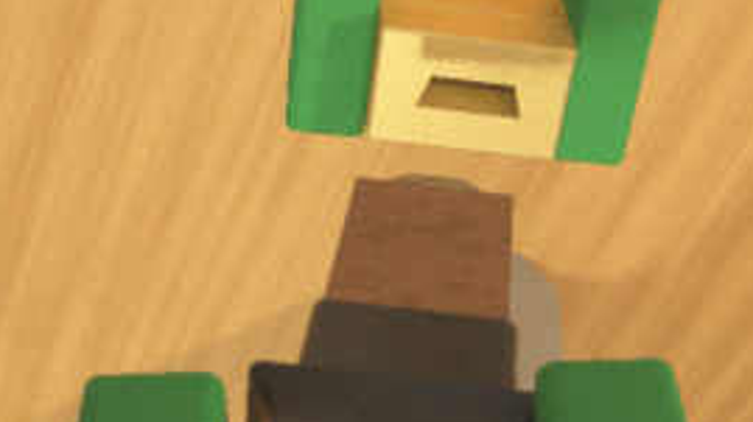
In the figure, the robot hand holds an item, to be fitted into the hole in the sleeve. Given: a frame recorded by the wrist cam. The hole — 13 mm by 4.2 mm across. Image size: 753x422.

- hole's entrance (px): (470, 96)
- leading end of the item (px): (435, 185)
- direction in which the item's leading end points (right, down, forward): [0.06, -0.51, 0.86]
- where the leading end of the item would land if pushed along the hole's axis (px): (424, 80)
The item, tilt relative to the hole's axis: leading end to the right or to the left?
right
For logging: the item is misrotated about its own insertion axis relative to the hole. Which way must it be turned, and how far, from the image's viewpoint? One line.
clockwise 3 degrees
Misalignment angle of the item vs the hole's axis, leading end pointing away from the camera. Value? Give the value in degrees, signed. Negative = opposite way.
7
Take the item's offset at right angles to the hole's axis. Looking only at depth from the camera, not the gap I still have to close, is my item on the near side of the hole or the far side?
It's on the near side.
